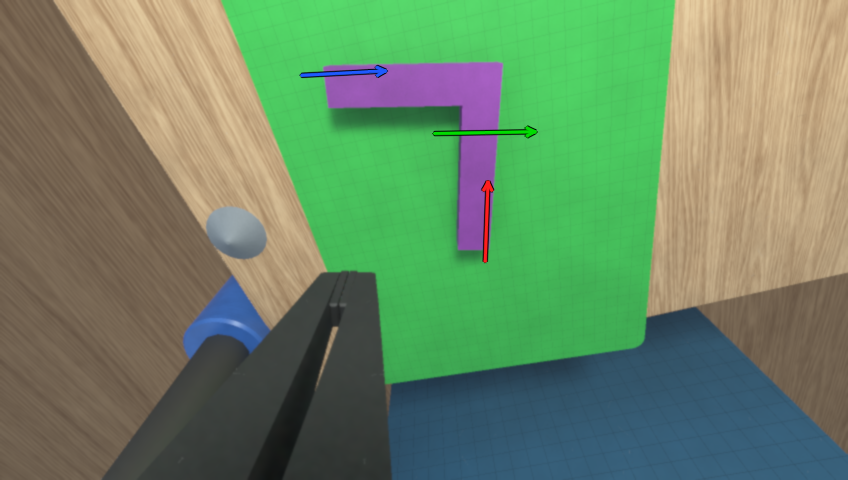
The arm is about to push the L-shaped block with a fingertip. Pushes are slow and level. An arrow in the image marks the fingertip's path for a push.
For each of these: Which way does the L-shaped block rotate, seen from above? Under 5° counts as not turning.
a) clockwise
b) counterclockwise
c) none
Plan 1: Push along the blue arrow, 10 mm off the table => a
